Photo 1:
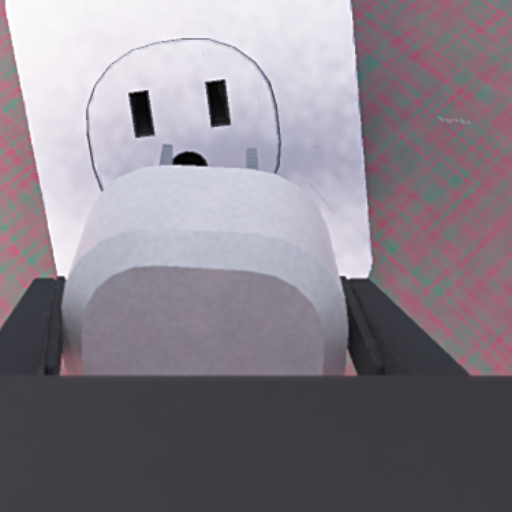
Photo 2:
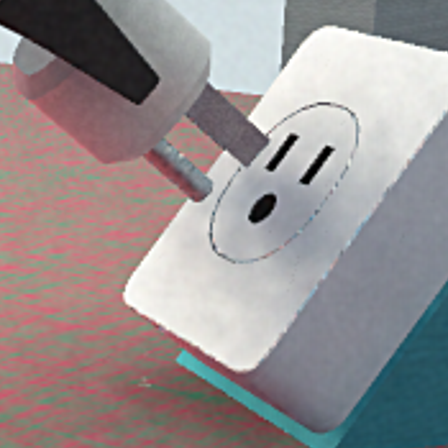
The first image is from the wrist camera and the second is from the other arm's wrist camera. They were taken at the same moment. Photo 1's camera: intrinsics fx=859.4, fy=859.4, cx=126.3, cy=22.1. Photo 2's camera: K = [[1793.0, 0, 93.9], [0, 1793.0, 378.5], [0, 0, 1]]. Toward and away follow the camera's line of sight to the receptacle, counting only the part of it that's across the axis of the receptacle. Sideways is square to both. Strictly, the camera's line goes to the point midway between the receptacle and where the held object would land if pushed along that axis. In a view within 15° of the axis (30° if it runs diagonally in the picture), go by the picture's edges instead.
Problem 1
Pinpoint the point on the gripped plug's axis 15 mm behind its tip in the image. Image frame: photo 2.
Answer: (167, 113)
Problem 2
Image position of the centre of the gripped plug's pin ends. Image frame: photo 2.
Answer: (227, 168)
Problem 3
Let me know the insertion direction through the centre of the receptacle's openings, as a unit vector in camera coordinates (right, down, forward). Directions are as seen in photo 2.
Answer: [0.70, 0.52, 0.49]
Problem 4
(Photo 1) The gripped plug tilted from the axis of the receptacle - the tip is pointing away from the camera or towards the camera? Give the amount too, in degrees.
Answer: Away, 2°
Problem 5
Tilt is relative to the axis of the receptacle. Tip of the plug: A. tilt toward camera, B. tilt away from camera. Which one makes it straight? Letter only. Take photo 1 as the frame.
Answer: A
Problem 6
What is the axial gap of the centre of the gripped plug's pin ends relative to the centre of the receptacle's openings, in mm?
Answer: 11.9 mm
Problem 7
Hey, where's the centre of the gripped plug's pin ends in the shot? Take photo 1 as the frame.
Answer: (208, 195)
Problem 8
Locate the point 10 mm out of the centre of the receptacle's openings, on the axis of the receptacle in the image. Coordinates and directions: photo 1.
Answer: (188, 163)
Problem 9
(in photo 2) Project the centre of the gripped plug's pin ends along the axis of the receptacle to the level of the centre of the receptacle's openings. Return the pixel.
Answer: (272, 206)
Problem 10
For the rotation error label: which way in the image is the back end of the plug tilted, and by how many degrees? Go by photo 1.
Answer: Left, 6°
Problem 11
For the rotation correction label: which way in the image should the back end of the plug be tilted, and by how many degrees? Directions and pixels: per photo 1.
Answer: Right, 6°
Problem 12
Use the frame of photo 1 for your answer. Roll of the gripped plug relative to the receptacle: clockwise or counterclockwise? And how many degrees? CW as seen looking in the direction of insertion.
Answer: Clockwise, 9°
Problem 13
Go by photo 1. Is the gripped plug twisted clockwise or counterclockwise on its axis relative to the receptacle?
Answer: Clockwise
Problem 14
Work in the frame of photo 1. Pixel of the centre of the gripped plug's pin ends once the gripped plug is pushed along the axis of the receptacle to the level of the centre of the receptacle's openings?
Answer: (201, 161)
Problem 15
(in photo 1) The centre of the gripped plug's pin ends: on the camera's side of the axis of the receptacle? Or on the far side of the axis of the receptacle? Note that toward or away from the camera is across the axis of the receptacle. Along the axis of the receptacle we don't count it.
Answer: Far side
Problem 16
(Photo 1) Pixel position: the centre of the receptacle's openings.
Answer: (183, 137)
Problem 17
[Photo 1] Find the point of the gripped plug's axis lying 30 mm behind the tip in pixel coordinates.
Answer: (203, 305)
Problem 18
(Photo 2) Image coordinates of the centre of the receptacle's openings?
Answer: (282, 181)
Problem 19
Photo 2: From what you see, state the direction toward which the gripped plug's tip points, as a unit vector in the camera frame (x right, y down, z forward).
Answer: [0.72, 0.58, 0.39]
